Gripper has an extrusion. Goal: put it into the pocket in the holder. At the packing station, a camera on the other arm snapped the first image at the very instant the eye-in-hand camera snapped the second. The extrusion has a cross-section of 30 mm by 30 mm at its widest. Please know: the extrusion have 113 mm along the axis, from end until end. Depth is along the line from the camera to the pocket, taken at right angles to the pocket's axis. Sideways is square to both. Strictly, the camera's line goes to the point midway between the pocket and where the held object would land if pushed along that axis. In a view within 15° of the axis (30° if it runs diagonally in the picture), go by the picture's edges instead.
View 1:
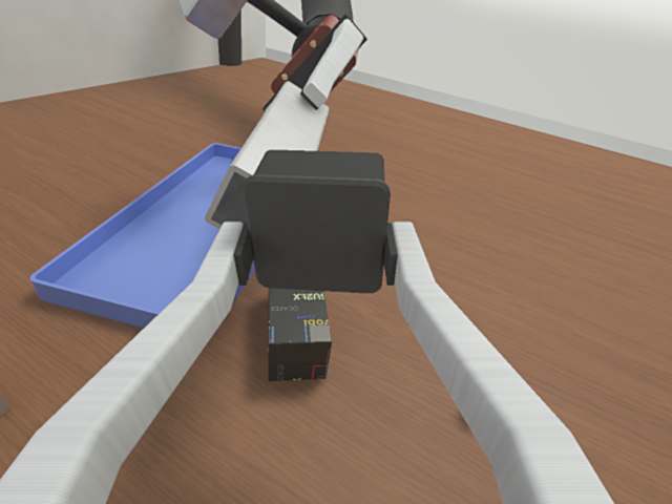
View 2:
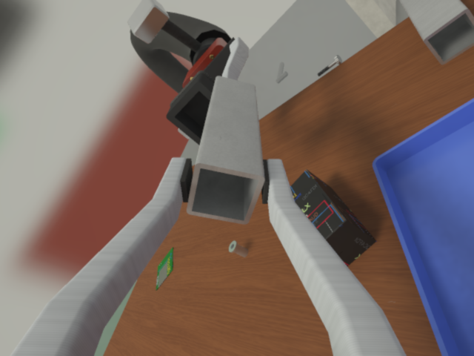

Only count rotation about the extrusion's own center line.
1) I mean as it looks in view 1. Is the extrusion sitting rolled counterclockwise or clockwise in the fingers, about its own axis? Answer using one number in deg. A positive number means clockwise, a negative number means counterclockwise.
-13
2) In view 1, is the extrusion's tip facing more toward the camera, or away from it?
Toward
